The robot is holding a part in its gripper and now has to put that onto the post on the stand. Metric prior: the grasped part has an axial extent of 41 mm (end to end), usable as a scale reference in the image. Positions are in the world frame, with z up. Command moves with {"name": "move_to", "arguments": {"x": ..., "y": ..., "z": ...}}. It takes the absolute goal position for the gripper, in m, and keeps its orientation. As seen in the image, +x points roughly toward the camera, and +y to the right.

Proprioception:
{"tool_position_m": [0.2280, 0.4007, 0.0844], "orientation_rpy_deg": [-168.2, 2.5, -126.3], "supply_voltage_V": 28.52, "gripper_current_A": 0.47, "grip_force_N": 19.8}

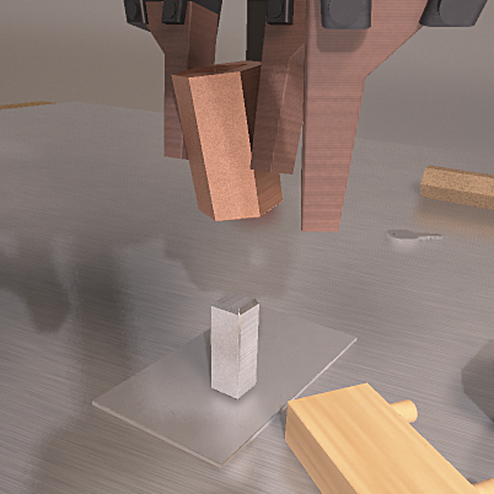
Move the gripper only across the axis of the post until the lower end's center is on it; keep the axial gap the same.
{"name": "move_to", "arguments": {"x": 0.2347, "y": 0.3994, "z": 0.0844}}
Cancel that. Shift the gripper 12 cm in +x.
{"name": "move_to", "arguments": {"x": 0.3480, "y": 0.4007, "z": 0.0844}}
